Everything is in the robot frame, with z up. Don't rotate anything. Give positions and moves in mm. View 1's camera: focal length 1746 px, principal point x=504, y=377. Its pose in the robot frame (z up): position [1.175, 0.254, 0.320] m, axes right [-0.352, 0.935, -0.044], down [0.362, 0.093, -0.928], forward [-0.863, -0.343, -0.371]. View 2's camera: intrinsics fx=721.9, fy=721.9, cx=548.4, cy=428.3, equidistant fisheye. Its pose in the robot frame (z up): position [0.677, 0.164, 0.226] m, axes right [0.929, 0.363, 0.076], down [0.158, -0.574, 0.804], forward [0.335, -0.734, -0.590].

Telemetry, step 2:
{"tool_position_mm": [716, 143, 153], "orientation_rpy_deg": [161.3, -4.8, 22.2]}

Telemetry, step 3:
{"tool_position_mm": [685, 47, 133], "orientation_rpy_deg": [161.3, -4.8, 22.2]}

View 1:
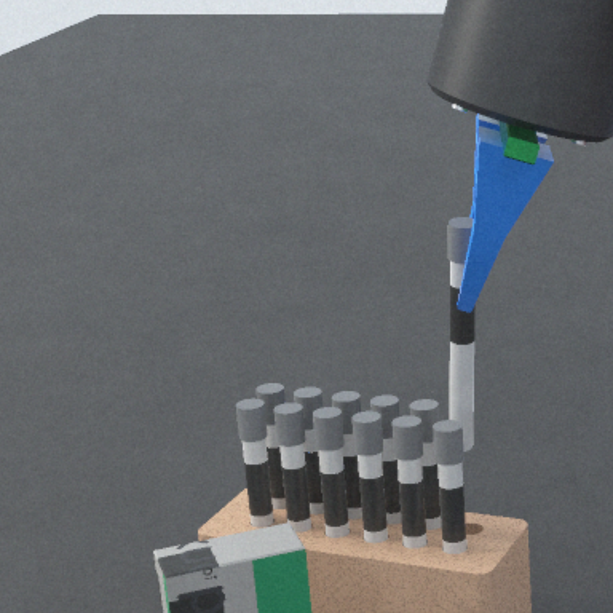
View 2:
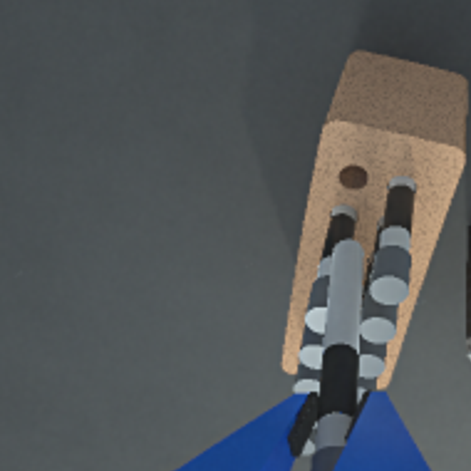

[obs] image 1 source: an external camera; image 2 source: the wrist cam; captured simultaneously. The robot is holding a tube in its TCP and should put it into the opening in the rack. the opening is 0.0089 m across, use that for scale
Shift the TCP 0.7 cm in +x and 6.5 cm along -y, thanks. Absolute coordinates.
[692, -18, 133]
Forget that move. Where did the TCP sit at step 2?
[716, 143, 153]
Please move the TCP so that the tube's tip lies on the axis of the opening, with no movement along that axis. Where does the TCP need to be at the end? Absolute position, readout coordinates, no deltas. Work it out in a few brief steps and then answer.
Now at [685, 47, 133]
Move by [-3, 1, 0]
x: 685 - 3 = 682
y: 47 + 1 = 48
z: 133 + 0 = 133
Answer: [682, 48, 133]
